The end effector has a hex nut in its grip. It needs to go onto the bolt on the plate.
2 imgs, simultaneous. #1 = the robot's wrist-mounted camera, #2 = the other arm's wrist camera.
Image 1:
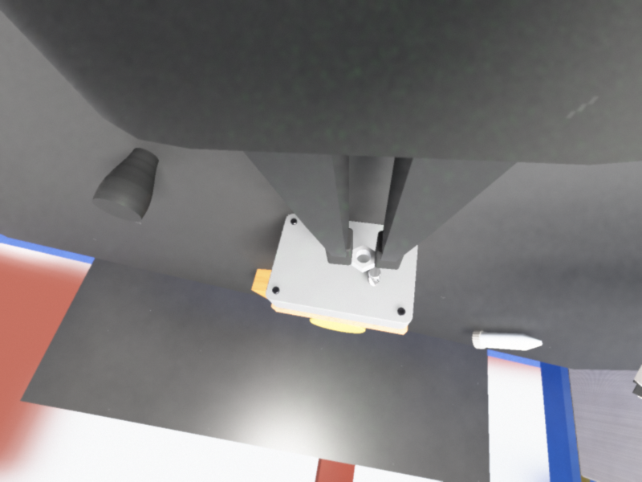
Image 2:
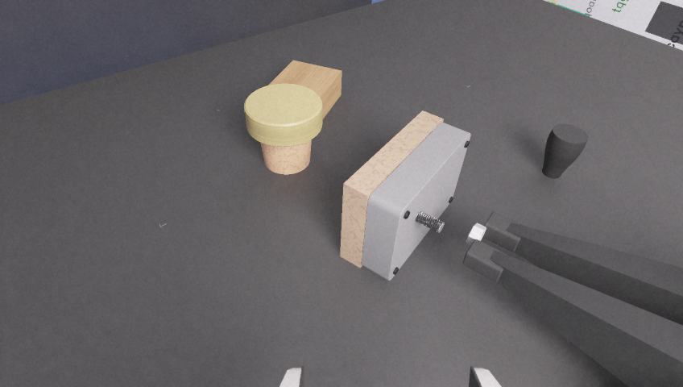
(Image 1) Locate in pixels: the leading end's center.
(363, 260)

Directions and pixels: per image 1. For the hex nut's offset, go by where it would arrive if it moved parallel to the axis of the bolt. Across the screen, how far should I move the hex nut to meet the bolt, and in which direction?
5.8 mm to the right

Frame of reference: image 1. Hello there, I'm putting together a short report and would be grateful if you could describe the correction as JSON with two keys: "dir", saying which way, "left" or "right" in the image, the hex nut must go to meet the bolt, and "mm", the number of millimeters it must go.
{"dir": "right", "mm": 5.8}

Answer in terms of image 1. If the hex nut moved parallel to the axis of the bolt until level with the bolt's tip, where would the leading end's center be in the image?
(362, 269)

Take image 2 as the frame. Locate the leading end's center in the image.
(471, 232)

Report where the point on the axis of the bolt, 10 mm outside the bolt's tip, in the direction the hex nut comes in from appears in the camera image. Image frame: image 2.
(461, 237)

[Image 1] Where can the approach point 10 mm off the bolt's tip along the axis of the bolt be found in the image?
(376, 264)

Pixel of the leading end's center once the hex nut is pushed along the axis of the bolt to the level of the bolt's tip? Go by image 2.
(446, 220)

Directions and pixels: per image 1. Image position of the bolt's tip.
(374, 272)

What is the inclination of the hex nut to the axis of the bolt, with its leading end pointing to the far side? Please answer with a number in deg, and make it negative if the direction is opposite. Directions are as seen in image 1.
0

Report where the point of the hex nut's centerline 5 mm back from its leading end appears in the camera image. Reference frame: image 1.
(363, 256)

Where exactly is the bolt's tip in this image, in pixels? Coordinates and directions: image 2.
(441, 227)
